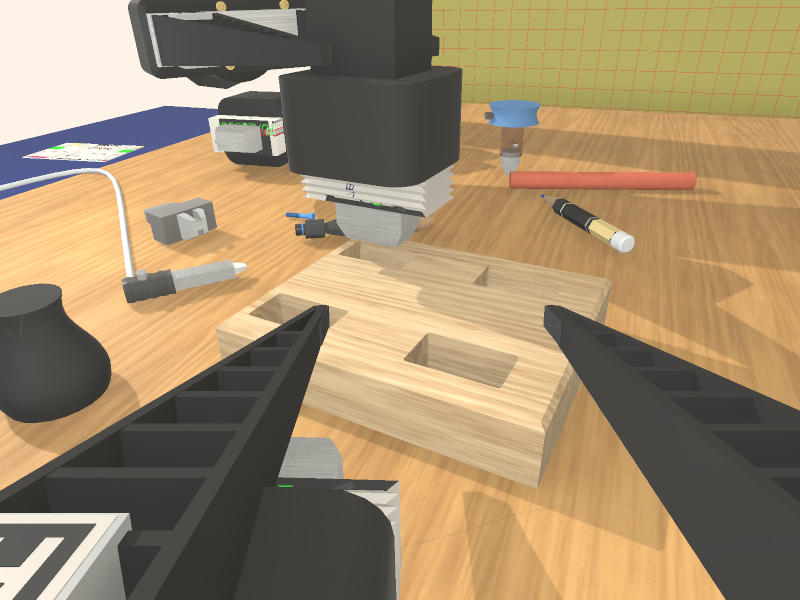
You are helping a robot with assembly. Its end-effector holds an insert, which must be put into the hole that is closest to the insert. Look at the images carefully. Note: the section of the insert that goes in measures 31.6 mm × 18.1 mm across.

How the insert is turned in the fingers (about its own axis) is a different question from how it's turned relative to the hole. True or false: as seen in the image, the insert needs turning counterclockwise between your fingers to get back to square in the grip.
False
